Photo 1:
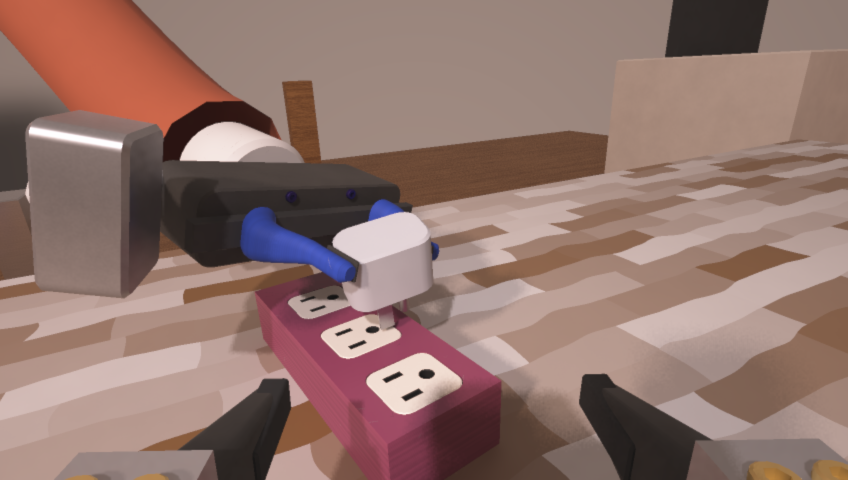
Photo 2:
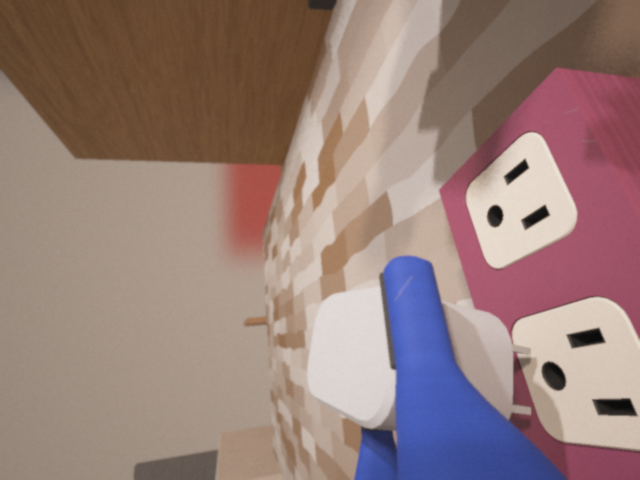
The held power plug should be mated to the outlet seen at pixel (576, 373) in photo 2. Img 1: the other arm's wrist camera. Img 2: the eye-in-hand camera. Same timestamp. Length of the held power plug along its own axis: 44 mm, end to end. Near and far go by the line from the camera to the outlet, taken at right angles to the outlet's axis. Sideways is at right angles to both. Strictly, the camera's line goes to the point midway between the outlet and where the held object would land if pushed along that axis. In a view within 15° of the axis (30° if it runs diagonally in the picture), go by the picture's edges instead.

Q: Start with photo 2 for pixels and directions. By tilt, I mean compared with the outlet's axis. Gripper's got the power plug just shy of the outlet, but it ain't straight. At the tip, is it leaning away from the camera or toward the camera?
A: Away

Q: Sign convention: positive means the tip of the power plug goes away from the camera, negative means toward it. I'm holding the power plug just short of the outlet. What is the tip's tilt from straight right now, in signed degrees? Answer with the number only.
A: 12

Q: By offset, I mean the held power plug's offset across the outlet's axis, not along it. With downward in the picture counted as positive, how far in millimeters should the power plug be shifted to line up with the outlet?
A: +2 mm

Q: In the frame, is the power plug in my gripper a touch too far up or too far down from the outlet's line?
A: up

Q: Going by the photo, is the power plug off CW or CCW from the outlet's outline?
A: It's off 12° CW.

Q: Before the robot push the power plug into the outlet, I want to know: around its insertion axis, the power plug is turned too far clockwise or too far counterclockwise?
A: Too far clockwise

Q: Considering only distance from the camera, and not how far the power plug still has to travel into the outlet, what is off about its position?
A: It is too far from the camera

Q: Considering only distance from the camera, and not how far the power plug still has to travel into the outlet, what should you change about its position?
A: Move it closer to the camera

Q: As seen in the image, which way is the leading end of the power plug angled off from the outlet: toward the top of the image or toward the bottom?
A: bottom

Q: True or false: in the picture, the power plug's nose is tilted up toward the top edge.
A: False
